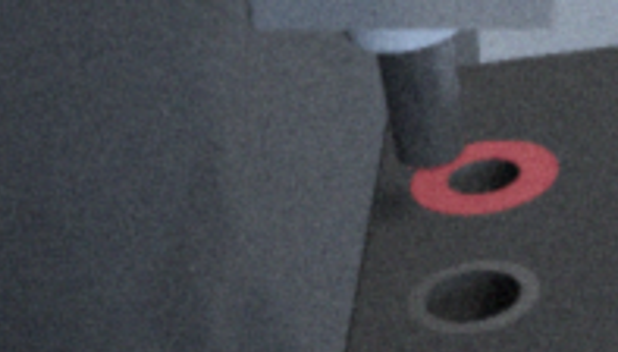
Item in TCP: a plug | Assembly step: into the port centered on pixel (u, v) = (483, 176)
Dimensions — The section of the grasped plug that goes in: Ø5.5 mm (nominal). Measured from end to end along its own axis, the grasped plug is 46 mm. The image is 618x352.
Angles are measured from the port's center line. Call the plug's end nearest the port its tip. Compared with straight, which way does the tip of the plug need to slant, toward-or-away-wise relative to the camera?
Toward the camera

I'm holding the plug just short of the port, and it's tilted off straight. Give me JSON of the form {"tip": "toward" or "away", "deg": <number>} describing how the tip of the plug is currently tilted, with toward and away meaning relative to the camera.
{"tip": "away", "deg": 6.1}

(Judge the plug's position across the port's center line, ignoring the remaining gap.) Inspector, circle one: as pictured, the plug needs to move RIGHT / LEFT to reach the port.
Right

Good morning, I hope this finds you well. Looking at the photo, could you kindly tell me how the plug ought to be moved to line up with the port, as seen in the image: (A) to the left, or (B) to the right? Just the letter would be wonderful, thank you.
B

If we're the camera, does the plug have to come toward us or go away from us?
away from us
